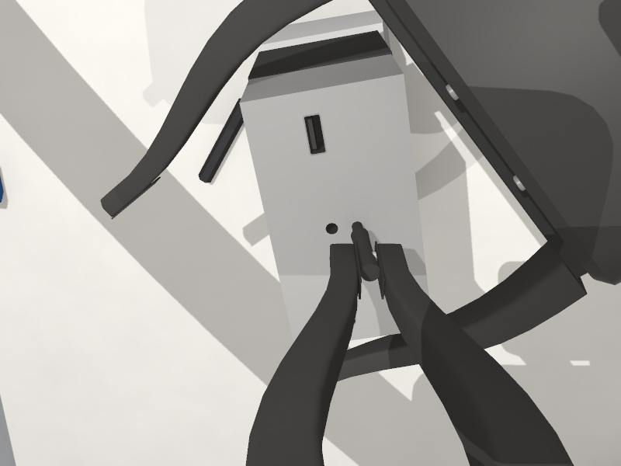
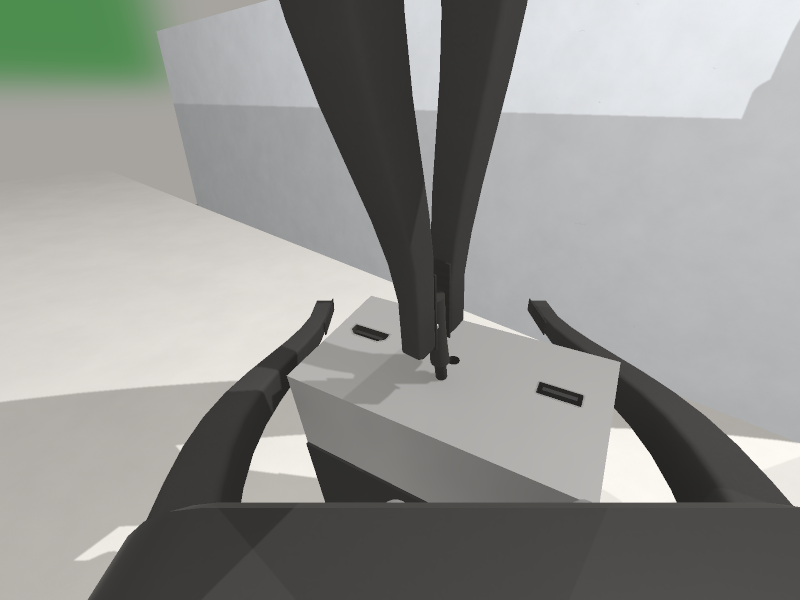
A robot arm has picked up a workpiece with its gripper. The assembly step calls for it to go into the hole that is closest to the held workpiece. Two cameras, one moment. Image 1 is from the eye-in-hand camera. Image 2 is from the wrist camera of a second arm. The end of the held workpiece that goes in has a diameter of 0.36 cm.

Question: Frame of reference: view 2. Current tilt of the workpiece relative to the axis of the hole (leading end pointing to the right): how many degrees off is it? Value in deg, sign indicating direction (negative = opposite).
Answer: 3
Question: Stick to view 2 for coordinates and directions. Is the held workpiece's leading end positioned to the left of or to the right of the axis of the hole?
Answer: Left
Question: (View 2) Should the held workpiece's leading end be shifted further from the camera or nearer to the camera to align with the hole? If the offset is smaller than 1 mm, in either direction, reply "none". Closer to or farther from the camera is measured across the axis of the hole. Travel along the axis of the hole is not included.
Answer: Further
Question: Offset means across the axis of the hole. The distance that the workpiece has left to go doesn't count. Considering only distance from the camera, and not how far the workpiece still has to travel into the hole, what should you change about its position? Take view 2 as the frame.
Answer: Move it farther from the camera
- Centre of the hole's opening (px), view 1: (331, 228)
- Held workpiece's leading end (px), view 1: (357, 226)
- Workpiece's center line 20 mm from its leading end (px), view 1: (365, 254)
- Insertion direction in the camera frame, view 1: [0.00, -0.43, 0.90]
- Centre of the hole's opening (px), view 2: (453, 360)
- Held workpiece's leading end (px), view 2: (441, 376)
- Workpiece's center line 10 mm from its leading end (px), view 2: (439, 352)
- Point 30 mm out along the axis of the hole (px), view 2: (453, 281)
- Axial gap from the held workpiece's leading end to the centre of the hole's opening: 0.3 mm
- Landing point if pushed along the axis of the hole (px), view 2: (441, 376)
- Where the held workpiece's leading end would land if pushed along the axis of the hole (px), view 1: (356, 225)
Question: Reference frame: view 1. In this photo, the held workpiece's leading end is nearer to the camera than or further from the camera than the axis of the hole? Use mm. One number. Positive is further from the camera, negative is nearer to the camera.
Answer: 0.0
